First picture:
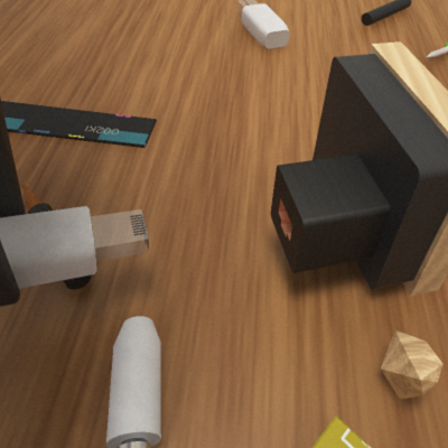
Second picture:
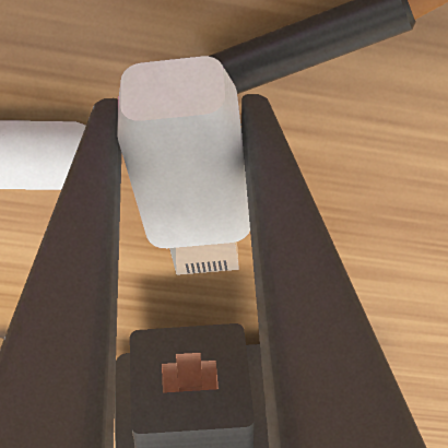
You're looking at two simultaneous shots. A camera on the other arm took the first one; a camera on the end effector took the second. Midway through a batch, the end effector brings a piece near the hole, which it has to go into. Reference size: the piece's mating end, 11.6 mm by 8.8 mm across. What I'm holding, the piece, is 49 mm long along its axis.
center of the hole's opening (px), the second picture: (189, 376)
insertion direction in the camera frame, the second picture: [0.06, 0.68, 0.73]
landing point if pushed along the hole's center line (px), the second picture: (211, 374)
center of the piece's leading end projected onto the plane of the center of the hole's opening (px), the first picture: (280, 208)
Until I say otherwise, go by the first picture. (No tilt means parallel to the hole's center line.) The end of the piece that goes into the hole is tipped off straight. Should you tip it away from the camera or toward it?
toward
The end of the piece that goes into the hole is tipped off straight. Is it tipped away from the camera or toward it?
away
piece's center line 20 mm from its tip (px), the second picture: (194, 198)
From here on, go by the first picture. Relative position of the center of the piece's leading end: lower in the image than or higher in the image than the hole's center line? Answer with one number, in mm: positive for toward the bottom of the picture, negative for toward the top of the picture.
-3.7
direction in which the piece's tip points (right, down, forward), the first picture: [0.91, -0.11, 0.39]
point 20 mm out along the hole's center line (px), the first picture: (223, 229)
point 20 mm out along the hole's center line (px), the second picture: (185, 326)
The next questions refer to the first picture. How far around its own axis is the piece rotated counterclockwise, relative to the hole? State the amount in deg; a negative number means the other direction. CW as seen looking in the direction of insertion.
-2
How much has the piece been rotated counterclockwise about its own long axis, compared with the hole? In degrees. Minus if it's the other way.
-2
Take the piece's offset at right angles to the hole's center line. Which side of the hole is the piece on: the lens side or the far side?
the far side
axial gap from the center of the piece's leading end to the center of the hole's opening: 43.1 mm
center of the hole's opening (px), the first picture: (285, 219)
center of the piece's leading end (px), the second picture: (207, 257)
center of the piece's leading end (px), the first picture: (145, 230)
